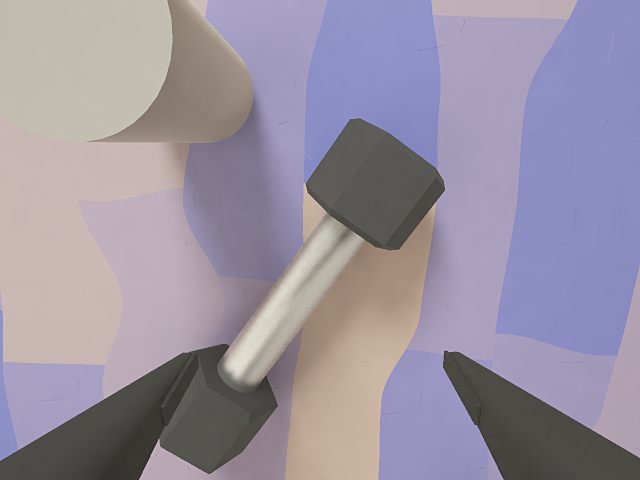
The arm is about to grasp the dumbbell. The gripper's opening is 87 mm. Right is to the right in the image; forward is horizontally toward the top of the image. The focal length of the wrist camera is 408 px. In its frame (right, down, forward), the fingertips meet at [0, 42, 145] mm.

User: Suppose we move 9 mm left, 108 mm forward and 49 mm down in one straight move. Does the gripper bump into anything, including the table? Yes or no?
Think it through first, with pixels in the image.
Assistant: Path of the gripper's tip: [320, 359] to [299, 58]
Height above the table: 85 mm to 36 mm
After 69 mm, a finger hits the cylinder at [83, 141].
Answer: Yes

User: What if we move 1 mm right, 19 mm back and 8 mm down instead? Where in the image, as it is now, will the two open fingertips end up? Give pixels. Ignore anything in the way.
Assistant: [210, 392] and [436, 391]

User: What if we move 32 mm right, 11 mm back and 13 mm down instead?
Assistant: [291, 367] and [512, 366]

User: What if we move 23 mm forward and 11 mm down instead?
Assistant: [202, 286] and [438, 285]

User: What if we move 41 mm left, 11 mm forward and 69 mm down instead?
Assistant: [156, 270] and [326, 269]

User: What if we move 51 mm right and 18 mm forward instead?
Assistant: [343, 312] and [595, 311]

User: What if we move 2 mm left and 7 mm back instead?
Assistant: [195, 376] and [437, 376]
